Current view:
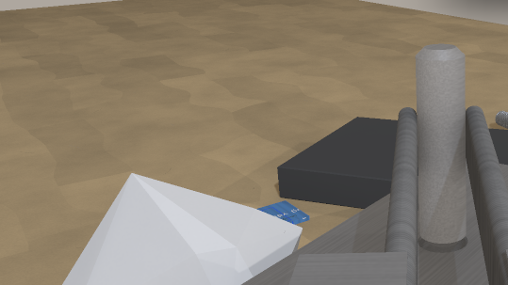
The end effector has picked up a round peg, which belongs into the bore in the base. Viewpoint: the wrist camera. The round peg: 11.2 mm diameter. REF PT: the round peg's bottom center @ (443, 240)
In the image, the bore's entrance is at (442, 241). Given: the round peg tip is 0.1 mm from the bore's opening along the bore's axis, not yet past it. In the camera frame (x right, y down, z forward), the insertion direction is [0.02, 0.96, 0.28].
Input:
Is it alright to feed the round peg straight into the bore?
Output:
Yes. It's lined up and straight, so slide it straight in.
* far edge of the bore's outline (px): (442, 230)
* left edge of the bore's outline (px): (419, 241)
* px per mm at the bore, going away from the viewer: 1.9
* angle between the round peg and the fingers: 90 deg
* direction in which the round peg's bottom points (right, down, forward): [0.02, 0.96, 0.28]
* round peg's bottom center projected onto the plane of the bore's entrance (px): (443, 241)
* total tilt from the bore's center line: 0 deg
